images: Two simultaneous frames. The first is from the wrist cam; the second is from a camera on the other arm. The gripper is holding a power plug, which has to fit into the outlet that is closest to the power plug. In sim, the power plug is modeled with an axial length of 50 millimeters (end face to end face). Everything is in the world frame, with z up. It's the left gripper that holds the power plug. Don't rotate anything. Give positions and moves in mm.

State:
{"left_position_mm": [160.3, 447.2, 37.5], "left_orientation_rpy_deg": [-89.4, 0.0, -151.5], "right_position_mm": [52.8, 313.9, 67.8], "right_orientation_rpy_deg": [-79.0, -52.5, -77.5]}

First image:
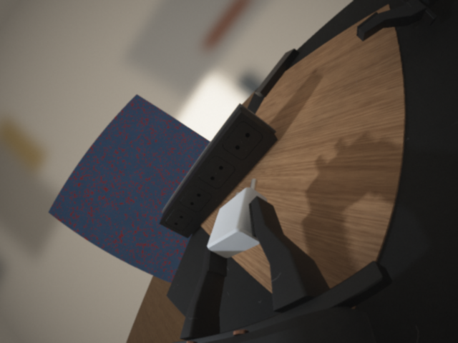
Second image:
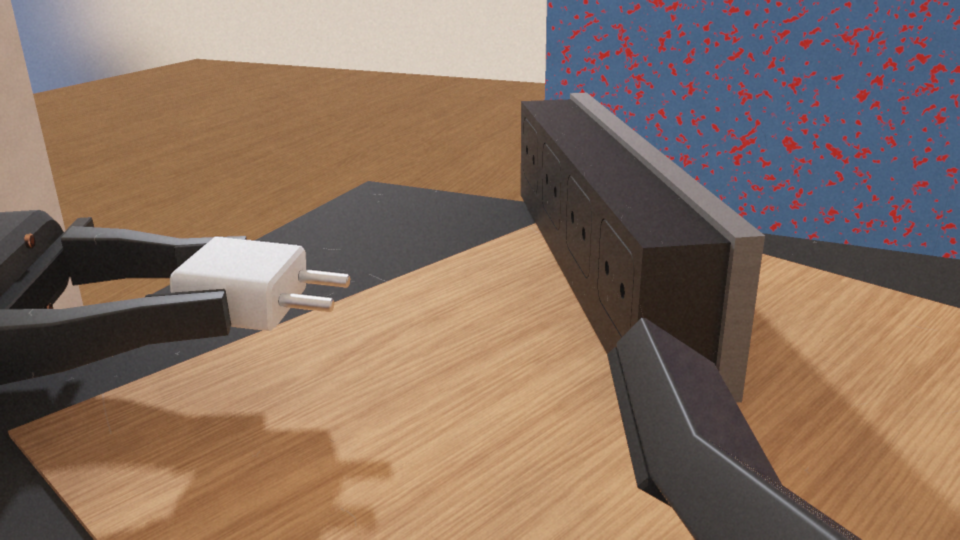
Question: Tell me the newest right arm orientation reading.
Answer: [-79.0, -52.5, -77.5]

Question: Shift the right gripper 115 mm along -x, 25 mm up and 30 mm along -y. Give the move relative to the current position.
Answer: [-115.0, -30.0, 25.0]
